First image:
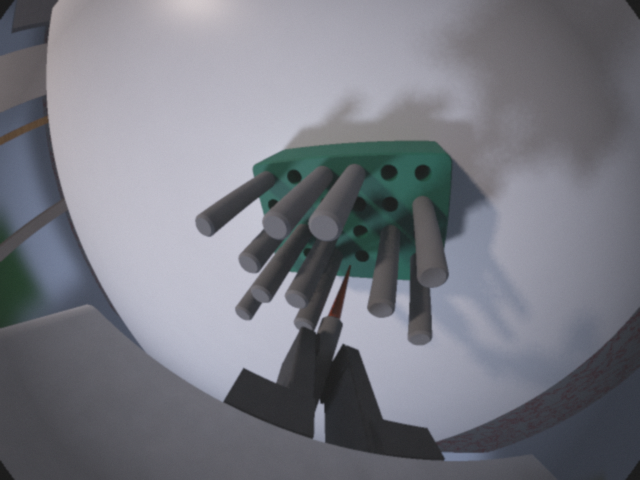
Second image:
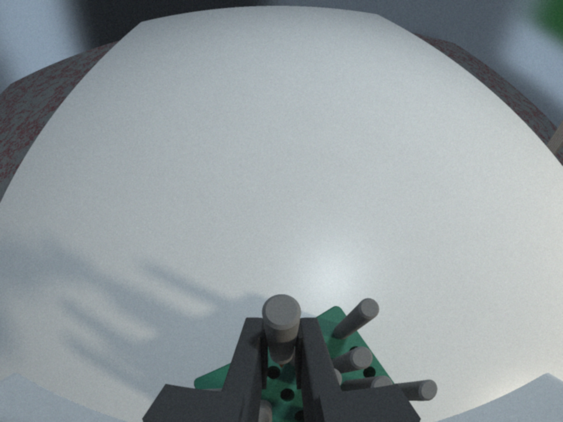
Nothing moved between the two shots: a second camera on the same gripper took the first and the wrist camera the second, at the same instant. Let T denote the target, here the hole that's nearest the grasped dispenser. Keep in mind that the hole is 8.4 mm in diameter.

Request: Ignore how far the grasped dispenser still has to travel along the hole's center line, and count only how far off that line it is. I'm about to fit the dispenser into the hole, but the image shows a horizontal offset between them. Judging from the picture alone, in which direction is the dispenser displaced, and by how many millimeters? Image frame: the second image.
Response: Right, 4 mm.
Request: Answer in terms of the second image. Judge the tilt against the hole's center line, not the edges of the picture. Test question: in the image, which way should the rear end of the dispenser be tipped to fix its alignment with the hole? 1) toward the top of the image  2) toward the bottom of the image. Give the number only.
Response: 2
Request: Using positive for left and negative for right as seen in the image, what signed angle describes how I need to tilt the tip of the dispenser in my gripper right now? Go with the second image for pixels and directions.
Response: 2°
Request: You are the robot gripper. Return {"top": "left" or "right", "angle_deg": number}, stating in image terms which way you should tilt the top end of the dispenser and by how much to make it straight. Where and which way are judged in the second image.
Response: {"top": "right", "angle_deg": 2}
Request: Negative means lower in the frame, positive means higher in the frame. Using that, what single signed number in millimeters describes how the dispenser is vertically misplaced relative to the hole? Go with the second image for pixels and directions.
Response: +3 mm
